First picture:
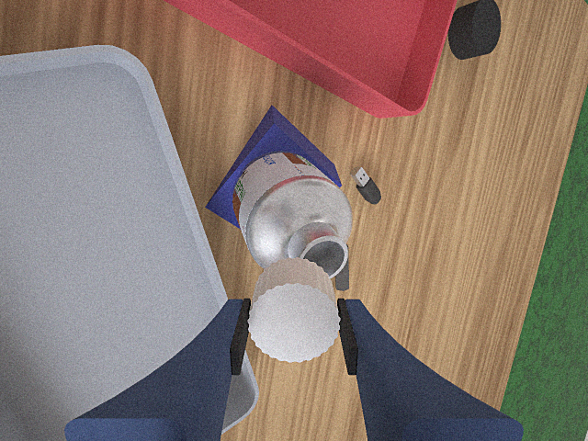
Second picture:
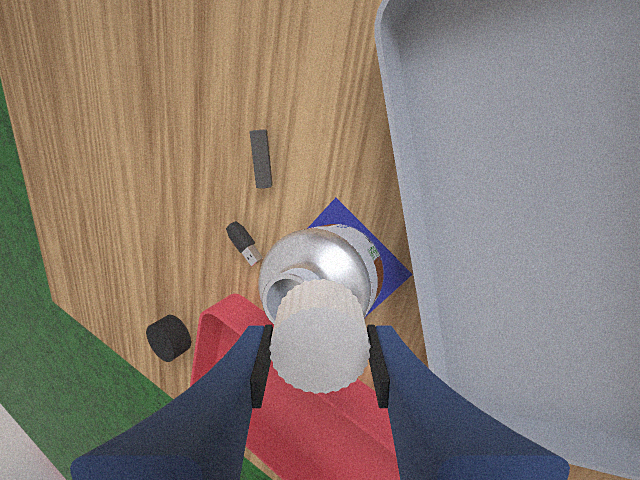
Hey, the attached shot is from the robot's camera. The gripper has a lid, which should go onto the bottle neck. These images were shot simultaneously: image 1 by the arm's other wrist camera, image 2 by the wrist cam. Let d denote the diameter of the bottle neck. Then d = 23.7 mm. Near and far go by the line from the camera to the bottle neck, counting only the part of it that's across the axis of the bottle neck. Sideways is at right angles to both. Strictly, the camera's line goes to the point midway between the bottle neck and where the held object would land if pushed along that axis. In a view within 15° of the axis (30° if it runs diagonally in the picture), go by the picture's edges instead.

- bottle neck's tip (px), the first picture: (323, 260)
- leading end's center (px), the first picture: (294, 293)
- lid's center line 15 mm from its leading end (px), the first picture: (294, 317)
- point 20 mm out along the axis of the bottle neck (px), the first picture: (345, 291)
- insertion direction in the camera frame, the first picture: [-0.32, -0.46, 0.83]
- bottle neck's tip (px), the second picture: (288, 303)
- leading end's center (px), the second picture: (319, 318)
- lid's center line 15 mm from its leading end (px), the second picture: (319, 344)
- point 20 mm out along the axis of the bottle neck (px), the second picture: (264, 318)
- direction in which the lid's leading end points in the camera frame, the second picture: [0.00, -0.30, 0.95]
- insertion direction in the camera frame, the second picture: [0.32, -0.10, 0.94]
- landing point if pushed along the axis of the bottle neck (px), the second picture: (332, 306)
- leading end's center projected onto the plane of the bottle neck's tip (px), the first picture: (282, 270)
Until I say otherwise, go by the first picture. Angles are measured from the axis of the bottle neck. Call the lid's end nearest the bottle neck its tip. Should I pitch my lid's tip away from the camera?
No.
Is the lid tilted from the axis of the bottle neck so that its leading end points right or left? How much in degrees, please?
right, 12°
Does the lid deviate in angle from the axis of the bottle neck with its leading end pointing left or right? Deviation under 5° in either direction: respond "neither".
right
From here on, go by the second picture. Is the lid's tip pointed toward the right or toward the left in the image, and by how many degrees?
Toward the left, 18°
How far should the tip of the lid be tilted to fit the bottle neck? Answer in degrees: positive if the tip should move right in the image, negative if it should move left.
+18°
